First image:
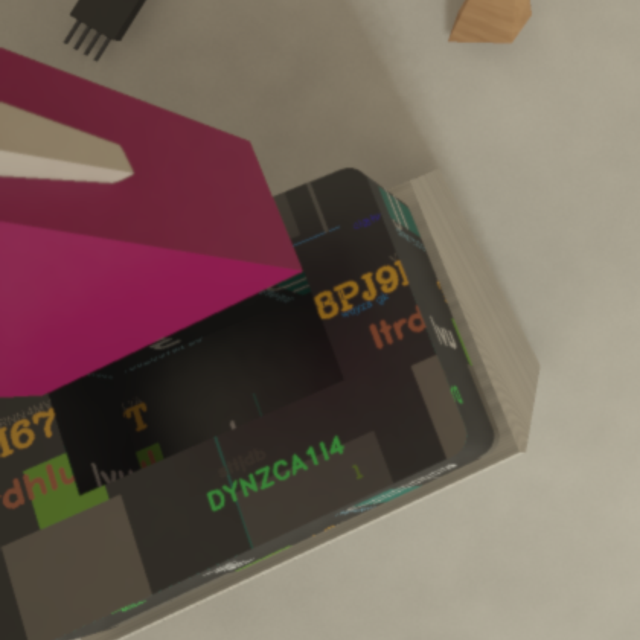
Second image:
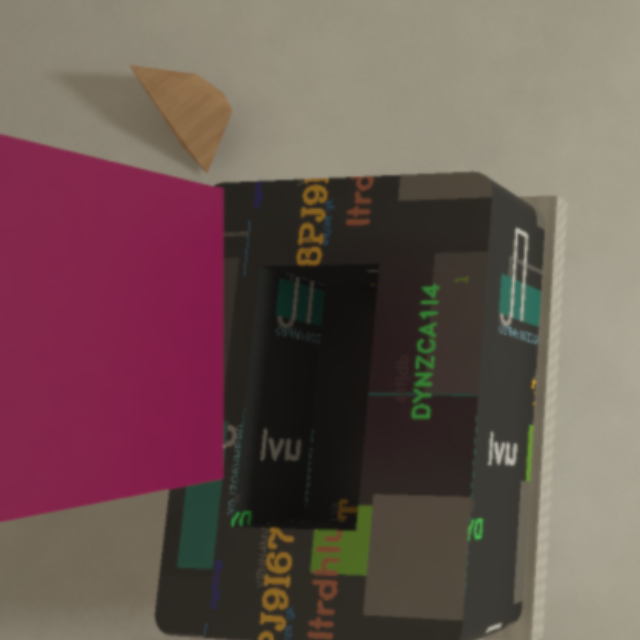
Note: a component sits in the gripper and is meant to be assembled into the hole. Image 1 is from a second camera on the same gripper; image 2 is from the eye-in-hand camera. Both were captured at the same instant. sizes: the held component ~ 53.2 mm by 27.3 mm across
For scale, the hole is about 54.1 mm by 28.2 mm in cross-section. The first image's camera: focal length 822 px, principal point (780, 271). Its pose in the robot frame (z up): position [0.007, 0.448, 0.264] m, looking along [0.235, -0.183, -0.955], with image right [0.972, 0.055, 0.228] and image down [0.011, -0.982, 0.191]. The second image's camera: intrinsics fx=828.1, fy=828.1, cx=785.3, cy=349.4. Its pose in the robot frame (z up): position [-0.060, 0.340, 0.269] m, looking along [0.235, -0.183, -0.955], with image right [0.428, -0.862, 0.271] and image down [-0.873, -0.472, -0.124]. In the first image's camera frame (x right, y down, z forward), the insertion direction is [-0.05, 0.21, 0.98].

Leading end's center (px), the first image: (148, 266)
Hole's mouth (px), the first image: (193, 373)
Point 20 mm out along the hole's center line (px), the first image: (122, 364)
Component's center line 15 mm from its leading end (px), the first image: (76, 257)
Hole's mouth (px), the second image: (306, 394)
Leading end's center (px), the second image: (157, 333)
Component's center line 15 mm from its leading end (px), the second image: (79, 332)
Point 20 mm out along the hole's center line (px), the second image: (225, 384)
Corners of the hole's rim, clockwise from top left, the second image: (259, 266), (379, 263), (356, 531), (231, 526)
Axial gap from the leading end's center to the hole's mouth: 20.0 mm
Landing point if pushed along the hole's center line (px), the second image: (244, 348)
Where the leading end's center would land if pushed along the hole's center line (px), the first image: (215, 287)
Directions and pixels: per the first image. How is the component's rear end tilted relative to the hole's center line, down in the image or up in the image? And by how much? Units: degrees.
Down, 7°
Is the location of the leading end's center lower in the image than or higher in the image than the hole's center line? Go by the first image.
Higher
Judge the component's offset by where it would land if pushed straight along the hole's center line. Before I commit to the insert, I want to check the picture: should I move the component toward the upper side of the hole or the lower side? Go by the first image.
Move it toward the lower side in the picture.
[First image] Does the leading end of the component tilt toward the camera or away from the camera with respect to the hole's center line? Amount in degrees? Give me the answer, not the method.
Toward, 4°
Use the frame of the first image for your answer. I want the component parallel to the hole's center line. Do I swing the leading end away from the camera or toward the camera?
Away
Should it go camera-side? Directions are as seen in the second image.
Yes.
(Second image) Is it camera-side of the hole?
No.
